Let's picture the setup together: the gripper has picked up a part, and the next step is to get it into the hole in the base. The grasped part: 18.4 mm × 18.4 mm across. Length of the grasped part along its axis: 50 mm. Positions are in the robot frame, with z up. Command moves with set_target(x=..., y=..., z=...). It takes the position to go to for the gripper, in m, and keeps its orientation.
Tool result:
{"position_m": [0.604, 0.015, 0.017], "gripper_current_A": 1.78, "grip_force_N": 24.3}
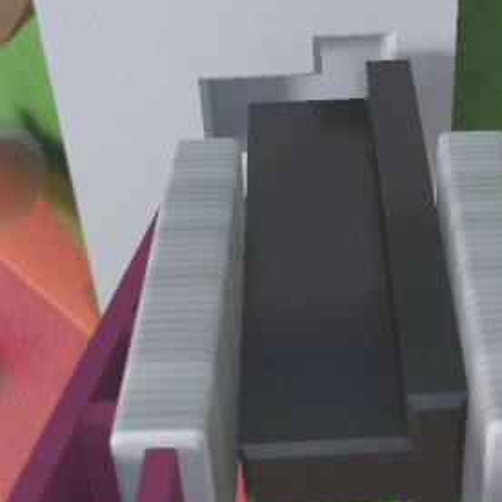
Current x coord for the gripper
0.604

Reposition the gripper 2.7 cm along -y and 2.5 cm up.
set_target(x=0.604, y=-0.012, z=0.042)
